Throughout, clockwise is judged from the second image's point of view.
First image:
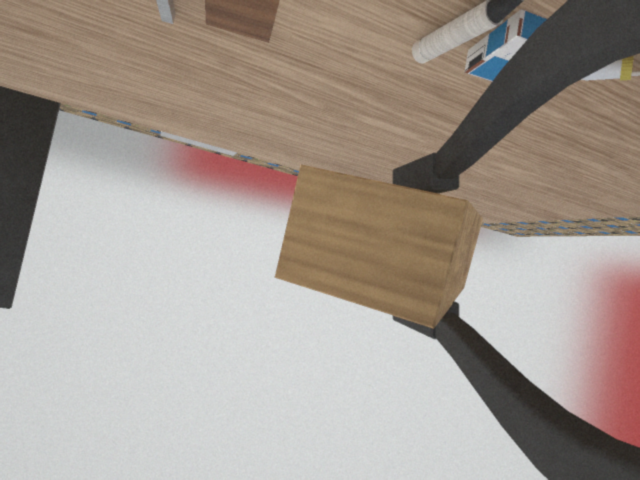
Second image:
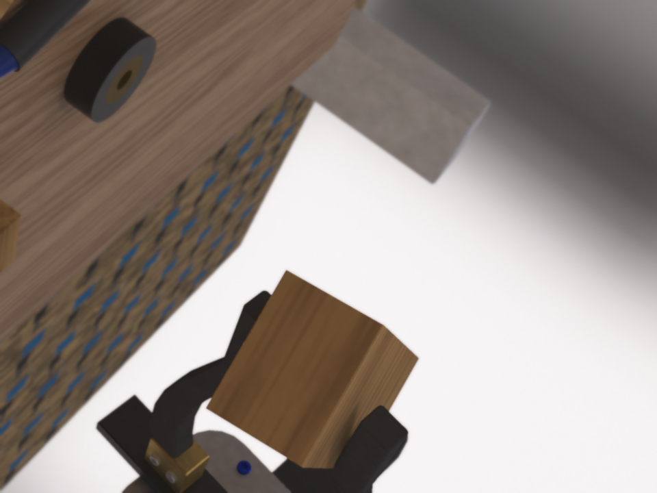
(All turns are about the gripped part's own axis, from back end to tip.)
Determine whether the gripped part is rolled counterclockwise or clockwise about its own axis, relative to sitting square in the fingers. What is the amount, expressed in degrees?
Counterclockwise, 14°
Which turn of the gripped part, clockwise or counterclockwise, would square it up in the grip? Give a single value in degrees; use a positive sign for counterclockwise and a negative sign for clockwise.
-14
